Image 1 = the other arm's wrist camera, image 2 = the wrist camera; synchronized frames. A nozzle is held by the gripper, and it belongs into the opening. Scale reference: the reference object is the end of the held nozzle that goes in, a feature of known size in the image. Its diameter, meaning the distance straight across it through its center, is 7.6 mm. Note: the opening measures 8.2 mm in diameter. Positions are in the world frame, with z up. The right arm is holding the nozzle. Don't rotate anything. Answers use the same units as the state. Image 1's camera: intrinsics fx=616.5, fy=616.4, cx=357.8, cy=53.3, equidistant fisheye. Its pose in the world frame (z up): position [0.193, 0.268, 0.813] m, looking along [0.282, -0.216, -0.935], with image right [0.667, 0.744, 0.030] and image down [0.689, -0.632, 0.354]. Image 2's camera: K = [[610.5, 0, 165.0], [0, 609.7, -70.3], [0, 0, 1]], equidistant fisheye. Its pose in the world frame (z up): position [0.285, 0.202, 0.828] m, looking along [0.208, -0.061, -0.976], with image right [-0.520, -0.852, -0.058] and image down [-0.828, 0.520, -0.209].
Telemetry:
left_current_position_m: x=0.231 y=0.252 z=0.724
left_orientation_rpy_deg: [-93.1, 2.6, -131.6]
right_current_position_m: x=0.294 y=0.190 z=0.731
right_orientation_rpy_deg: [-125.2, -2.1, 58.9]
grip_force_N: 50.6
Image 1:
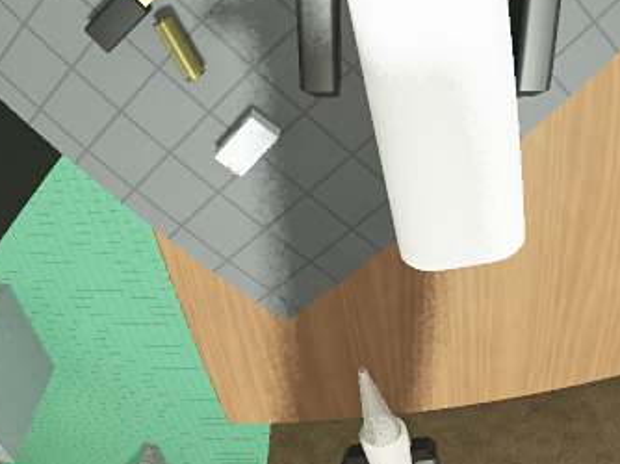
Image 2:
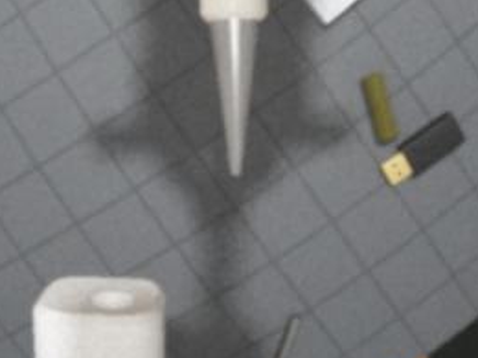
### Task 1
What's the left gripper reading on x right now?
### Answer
0.231 m
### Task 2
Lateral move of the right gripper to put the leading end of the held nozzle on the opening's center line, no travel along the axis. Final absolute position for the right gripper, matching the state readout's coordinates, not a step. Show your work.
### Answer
Now at x=0.294 y=0.190 z=0.731
Move by x=0.010 y=0.018 z=-0.007
x: 0.294 + 0.010 = 0.304
y: 0.190 + 0.018 = 0.208
z: 0.731 - 0.007 = 0.724
=> x=0.304 y=0.208 z=0.724
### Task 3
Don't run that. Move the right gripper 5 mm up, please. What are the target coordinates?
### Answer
x=0.294 y=0.190 z=0.736
